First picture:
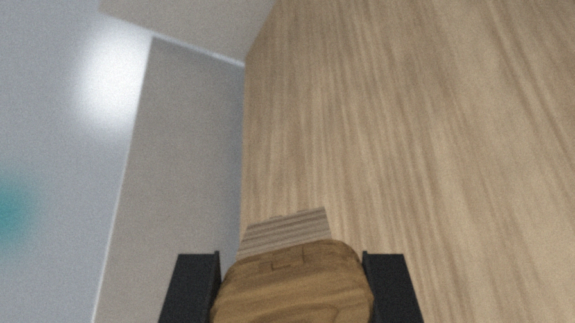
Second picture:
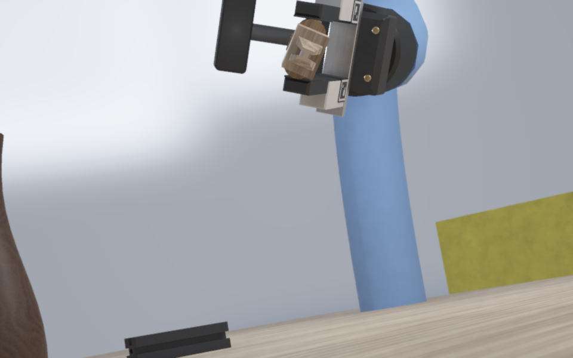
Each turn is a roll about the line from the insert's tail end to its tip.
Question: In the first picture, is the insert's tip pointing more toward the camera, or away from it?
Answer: Away

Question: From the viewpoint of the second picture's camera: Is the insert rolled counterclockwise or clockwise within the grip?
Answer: Clockwise

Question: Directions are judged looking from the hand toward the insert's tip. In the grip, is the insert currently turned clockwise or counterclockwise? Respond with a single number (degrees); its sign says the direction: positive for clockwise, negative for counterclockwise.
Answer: -14

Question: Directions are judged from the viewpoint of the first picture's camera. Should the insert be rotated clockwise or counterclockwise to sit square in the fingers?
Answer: Clockwise
